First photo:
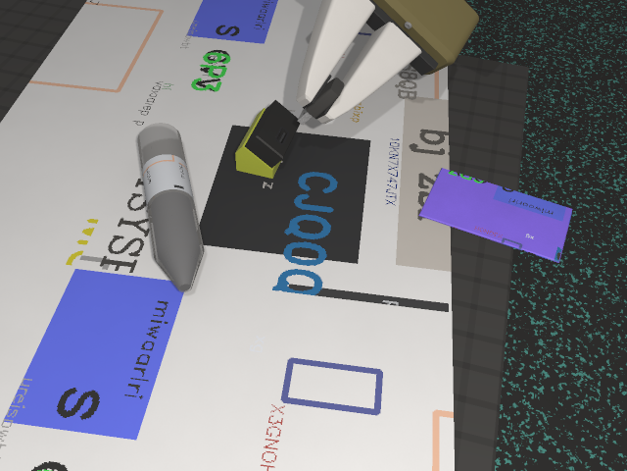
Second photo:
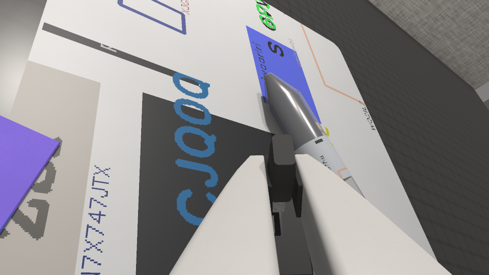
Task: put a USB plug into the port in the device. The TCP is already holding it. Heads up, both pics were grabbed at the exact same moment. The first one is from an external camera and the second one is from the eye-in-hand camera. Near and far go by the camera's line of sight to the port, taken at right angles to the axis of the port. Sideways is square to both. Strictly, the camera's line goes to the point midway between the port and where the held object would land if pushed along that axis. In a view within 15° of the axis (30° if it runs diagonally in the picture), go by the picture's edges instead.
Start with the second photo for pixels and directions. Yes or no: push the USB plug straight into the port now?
Yes. It's lined up and straight, so slide it straight in.
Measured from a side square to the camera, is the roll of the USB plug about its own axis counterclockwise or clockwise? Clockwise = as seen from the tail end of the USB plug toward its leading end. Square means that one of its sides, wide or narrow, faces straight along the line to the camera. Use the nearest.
counterclockwise
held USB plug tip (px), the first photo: (302, 117)
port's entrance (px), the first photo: (282, 135)
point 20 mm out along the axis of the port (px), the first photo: (299, 120)
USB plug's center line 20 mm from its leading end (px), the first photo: (321, 100)
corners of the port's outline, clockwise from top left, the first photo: (282, 127), (287, 132), (282, 143), (276, 139)
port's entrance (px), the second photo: (274, 223)
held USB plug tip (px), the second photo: (277, 200)
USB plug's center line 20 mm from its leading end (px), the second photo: (280, 174)
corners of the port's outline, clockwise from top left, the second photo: (269, 212), (278, 211), (281, 235), (270, 236)
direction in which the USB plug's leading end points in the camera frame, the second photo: [0.02, 0.64, 0.77]
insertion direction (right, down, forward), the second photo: [0.02, 0.64, 0.77]
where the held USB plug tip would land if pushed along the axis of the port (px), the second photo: (274, 223)
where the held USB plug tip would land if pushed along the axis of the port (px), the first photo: (282, 135)
